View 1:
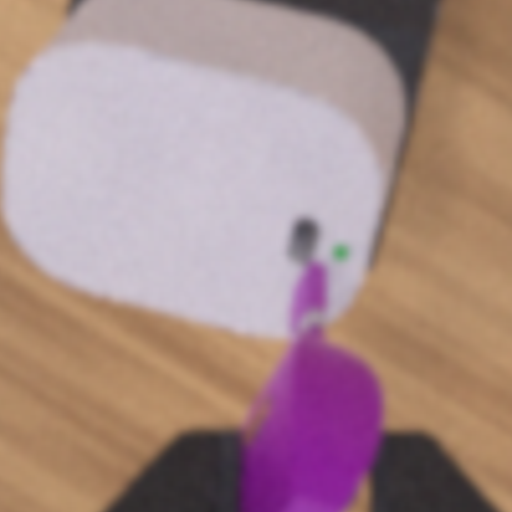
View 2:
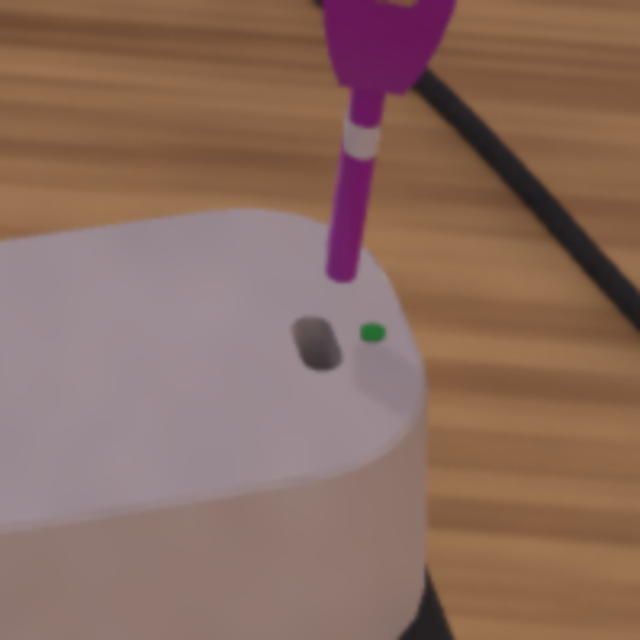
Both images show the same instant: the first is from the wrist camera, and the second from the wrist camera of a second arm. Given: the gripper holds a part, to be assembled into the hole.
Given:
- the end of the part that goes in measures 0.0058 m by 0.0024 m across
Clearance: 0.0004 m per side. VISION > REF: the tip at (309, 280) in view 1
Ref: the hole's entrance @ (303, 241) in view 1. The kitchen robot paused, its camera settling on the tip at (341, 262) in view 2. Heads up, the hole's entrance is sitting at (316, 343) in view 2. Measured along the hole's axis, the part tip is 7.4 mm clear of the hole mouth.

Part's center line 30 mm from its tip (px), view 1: (303, 444)
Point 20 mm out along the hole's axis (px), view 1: (269, 337)
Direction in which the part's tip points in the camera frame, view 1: [-0.01, -0.39, 0.92]
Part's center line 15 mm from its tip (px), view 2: (369, 83)
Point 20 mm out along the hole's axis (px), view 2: (311, 121)
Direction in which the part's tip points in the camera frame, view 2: [-0.18, 0.68, 0.71]
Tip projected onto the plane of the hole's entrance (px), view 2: (342, 340)
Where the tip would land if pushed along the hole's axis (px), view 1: (320, 247)
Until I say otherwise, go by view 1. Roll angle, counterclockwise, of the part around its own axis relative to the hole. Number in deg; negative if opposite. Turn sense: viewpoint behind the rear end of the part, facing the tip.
-16
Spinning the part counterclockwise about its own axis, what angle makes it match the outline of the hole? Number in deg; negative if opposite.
16
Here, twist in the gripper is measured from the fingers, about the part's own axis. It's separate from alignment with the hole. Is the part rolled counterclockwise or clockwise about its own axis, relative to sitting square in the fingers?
Clockwise
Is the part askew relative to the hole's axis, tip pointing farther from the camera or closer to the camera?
Farther
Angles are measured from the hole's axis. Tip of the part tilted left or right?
Left
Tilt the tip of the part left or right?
Right
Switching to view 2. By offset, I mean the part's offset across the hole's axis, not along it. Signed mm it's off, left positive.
-2.0 mm
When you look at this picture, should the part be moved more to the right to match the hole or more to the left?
left
